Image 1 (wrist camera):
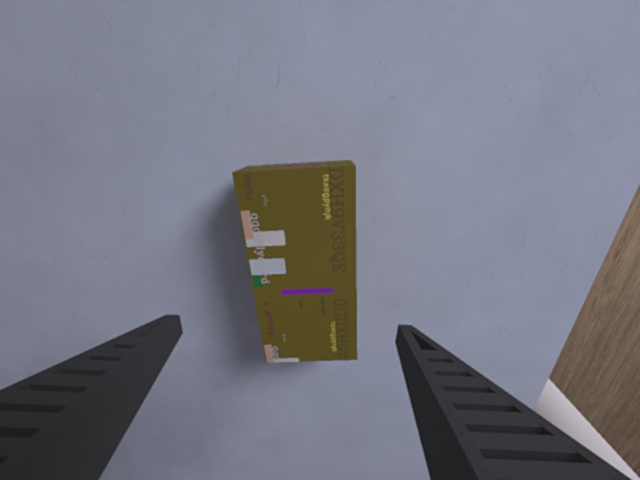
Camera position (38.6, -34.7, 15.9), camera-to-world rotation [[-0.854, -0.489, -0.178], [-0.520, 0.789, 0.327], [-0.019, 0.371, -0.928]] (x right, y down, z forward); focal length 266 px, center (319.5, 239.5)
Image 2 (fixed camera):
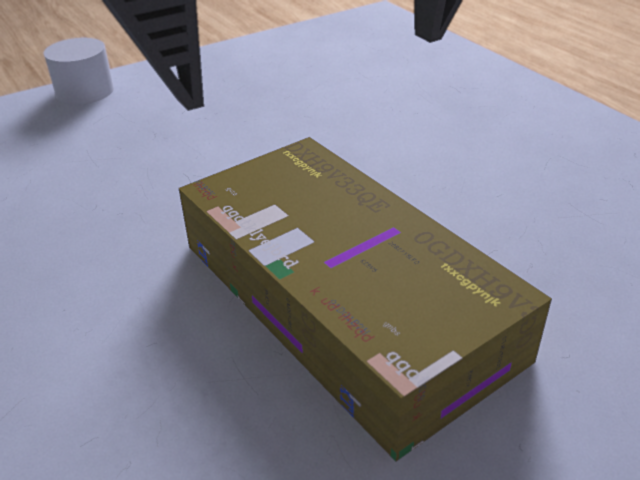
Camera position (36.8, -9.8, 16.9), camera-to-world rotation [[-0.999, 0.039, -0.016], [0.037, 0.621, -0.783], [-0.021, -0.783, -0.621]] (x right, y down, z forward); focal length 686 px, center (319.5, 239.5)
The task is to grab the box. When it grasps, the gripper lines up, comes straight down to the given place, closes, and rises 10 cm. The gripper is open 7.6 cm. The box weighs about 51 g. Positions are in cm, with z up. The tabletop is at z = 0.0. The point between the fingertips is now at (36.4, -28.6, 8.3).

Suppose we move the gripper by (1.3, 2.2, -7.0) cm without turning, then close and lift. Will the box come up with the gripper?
No.

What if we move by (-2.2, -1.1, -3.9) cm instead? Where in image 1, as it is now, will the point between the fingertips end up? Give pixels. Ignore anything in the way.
(348, 279)

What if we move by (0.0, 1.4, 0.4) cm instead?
(268, 363)

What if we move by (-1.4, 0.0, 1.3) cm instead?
(321, 374)

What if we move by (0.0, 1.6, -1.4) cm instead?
(275, 331)

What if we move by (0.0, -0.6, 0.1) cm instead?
(297, 318)

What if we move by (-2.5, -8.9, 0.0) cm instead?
(539, 136)

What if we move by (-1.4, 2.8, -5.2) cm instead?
(298, 310)

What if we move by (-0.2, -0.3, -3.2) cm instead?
(305, 279)
